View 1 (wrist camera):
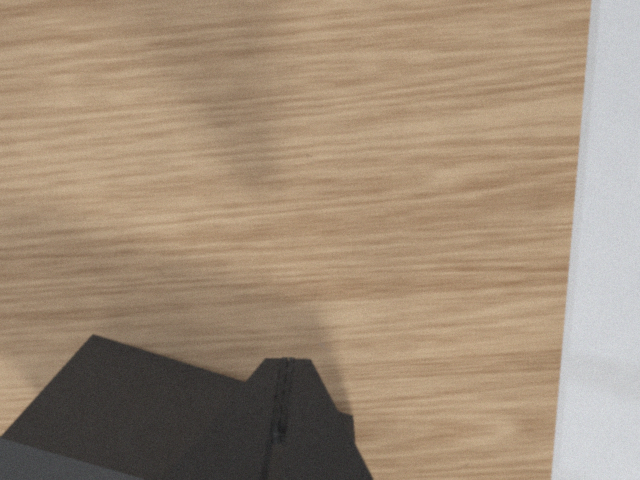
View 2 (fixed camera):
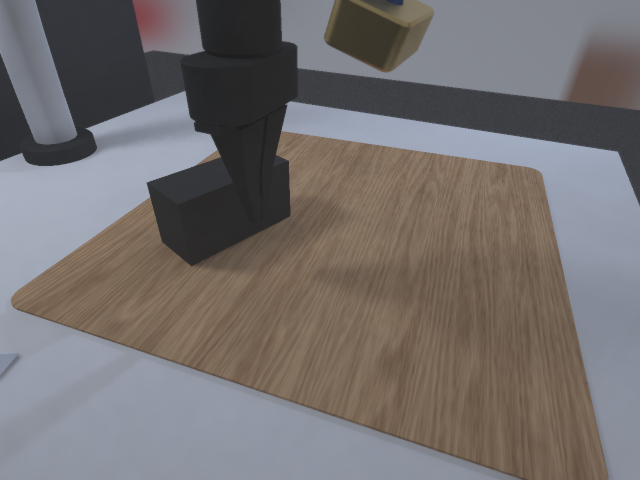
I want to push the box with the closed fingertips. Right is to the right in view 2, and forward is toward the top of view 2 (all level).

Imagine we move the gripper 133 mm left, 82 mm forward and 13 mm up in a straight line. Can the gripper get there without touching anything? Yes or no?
No
